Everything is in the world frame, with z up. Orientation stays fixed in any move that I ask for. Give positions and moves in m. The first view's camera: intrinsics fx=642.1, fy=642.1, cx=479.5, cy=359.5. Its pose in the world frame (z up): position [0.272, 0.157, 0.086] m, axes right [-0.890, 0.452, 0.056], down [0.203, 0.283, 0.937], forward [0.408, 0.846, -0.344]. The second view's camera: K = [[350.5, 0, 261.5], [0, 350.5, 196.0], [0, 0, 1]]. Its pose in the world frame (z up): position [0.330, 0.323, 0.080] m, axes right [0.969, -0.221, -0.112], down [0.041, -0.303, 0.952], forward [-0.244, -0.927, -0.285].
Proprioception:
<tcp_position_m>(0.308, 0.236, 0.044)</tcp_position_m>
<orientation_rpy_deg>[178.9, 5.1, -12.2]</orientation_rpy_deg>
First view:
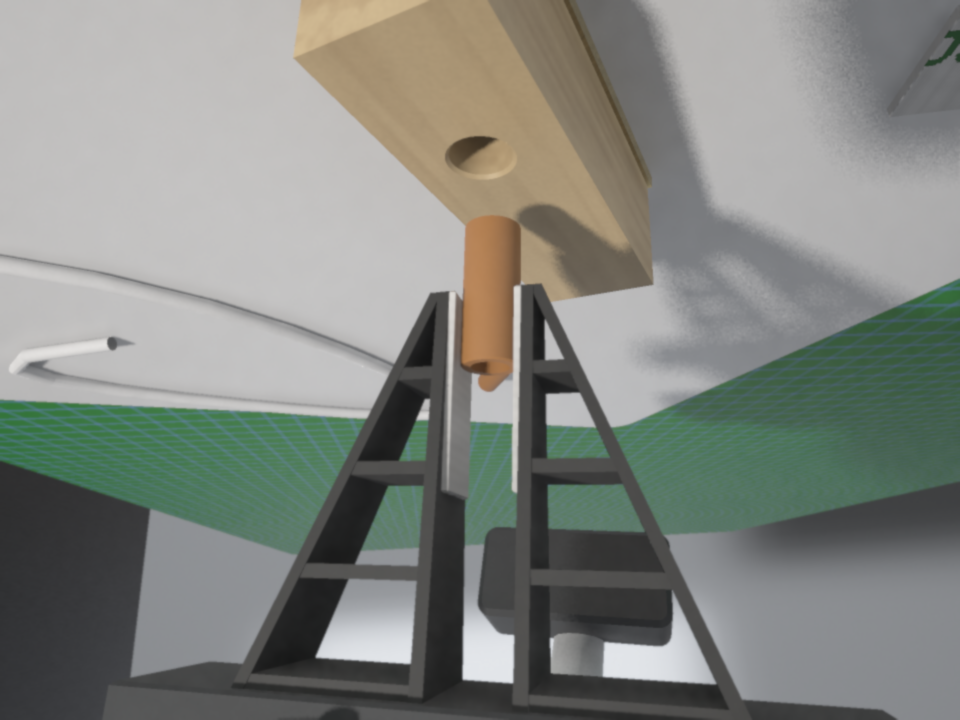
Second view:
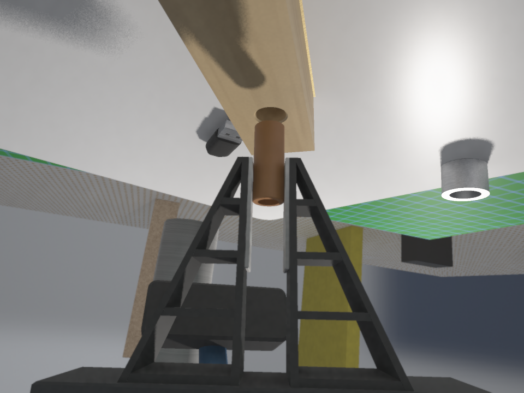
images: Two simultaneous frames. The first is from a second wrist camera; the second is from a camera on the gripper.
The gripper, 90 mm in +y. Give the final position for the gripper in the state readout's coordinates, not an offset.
(0.308, 0.326, 0.044)

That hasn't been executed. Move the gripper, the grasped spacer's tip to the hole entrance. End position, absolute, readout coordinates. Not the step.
(0.306, 0.229, 0.036)

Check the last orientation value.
[178.9, 5.1, -12.2]
